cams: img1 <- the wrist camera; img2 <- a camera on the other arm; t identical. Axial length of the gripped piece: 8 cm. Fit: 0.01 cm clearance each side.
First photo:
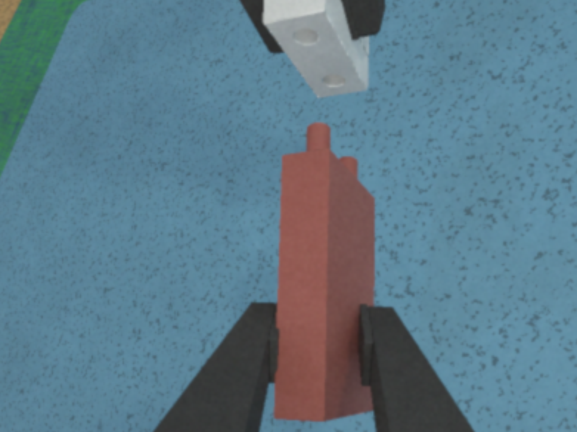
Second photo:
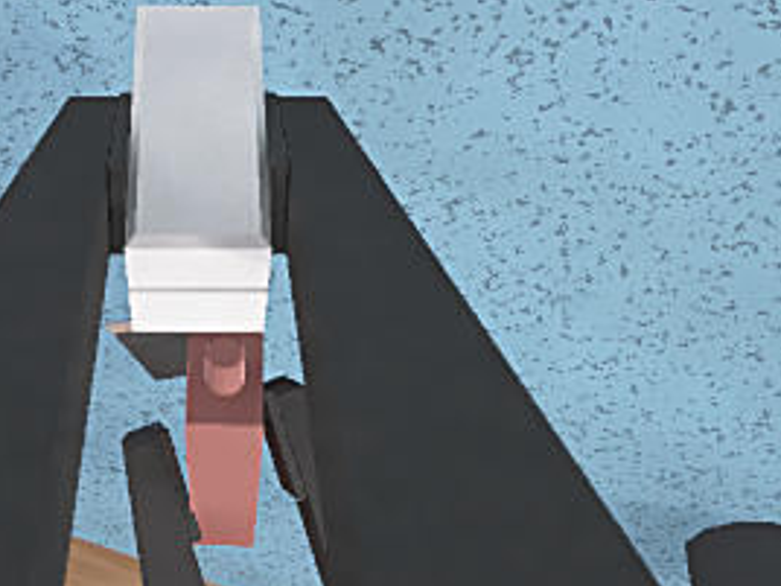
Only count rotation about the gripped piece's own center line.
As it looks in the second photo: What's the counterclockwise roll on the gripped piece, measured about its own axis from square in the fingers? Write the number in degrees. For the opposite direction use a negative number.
-22.7

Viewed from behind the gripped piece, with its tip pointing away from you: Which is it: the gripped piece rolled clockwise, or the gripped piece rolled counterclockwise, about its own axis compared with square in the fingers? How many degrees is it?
Counterclockwise, 22.7°

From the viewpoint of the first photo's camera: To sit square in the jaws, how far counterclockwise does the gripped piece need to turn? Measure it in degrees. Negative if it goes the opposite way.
-22.7

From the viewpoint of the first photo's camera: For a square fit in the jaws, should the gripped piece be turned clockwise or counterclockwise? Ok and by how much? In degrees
Clockwise, 22.7°
